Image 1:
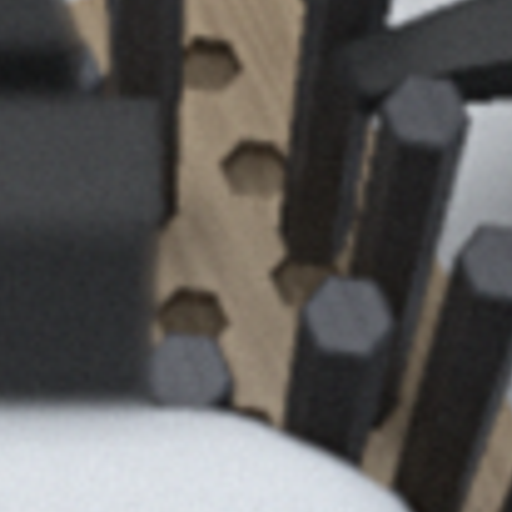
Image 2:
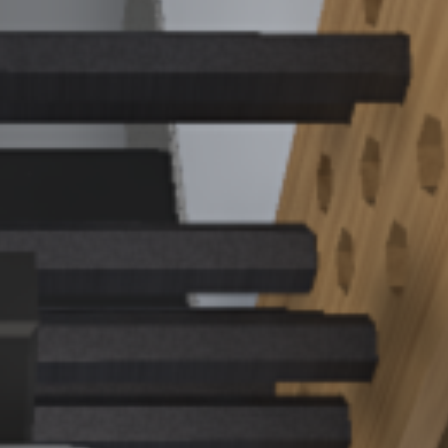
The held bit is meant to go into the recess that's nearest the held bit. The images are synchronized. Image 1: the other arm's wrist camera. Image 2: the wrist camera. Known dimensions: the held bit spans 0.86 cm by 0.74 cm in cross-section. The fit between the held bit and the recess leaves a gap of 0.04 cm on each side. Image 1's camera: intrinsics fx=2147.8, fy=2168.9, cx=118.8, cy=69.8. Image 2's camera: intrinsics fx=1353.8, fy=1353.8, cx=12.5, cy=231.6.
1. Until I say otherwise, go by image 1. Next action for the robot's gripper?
It's lined up and straight, so guide it straight in.
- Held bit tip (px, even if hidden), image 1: (312, 239)
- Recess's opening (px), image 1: (306, 279)
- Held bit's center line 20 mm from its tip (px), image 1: (325, 153)
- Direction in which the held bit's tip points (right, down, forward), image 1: [0.01, 0.53, 0.85]
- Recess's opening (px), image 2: (396, 258)
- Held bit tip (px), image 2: (311, 258)
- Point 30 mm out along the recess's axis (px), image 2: (135, 258)
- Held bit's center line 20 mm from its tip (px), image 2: (136, 257)
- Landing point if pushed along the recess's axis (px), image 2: (397, 258)
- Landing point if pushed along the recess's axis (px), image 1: (306, 278)
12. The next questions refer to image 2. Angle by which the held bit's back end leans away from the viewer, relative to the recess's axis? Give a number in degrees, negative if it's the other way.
0
